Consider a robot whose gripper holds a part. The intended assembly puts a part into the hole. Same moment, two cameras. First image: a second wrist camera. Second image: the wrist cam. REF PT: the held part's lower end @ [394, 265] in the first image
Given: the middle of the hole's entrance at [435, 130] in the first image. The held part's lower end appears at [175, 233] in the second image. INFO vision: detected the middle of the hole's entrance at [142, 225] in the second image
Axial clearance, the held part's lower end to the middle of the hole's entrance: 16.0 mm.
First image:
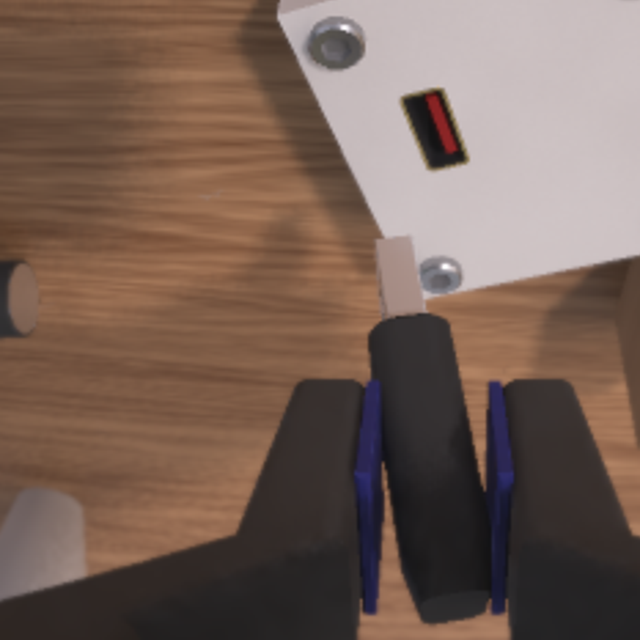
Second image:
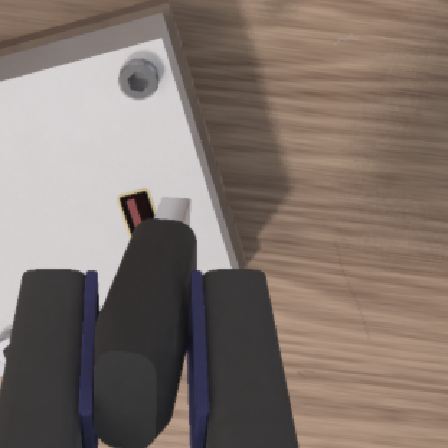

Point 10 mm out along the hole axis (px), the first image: [437, 184]
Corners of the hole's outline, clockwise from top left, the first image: [401, 98], [440, 89], [467, 161], [430, 169]
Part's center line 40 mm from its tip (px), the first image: [450, 583]
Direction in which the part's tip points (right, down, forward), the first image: [-0.16, -0.82, 0.55]
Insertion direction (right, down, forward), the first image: [-0.02, -0.77, 0.64]
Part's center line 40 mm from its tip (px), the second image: [129, 386]
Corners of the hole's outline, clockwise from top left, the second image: [118, 197], [146, 189], [167, 252], [139, 259]
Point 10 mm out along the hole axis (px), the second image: [141, 257]
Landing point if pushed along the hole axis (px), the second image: [174, 184]
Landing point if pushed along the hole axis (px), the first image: [394, 176]

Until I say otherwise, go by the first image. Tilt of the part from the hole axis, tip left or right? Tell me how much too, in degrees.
Left, 8.0°

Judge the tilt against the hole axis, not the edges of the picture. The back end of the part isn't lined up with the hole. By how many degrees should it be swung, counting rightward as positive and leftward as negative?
-8.0°

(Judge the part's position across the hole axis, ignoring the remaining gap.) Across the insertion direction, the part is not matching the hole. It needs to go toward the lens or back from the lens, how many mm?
Toward the lens, 7.9 mm.

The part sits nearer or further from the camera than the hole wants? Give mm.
Further, 7.9 mm.

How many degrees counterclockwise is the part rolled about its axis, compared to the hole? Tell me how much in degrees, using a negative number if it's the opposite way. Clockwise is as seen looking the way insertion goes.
-16.4

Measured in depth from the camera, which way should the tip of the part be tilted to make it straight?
Away from the camera

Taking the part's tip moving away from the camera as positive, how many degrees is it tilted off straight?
-6.1°
